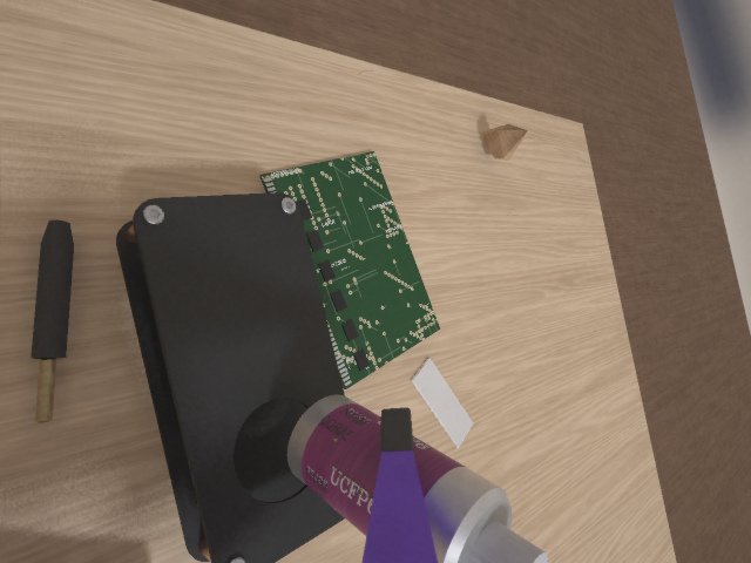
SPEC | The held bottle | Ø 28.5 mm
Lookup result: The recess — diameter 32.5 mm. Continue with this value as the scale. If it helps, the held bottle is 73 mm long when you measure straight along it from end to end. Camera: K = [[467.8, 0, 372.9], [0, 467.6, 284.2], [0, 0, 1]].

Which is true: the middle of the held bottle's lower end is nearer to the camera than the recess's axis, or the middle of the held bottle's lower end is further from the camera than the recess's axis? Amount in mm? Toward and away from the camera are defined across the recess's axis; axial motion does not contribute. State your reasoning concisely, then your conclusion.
Leading end at x=320, y=434, recess at x=281, y=449
Gap along the axis ≈ 10.1 mm
Pushed straight in, it lands at x=304, y=432
Its miss has a component of 18.9 px further from the camera
Scale that way ≈ 2.62 px/mm
Offset = 18.9 / 2.62 = 7.2 mm
Answer: Further, 7.2 mm
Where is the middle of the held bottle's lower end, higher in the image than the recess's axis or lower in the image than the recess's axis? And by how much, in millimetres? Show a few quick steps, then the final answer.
Leading end at x=320, y=434, recess at x=281, y=449
Gap along the axis ≈ 10.1 mm
Pushed straight in, it lands at x=304, y=432
Its miss has a component of 20.8 px toward the top of the picture
Scale that way ≈ 3.19 px/mm
Offset = 20.8 / 3.19 = 6.5 mm
Answer: Higher, 6.5 mm
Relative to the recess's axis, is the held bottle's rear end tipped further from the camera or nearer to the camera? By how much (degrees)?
Further, 14°
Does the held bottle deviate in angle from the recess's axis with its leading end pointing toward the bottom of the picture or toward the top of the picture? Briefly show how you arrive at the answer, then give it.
Leading end at x=320, y=434
50 mm back along its center line: x=445, y=522
If it were straight, that would be at x=432, y=450
The difference has a component of 70.8 px toward the bottom of the picture
At about 4.39 px/mm, that's 70.8 / 4.39 = 16.1 mm
Its rear end leans asin(16.1 / 50) = 19° that way, so its leading end points toward the top of the picture
Answer: Up
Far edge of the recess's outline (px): x=322, y=455
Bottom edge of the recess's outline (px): x=269, y=502
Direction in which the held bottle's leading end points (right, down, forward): [-0.70, -0.22, 0.68]
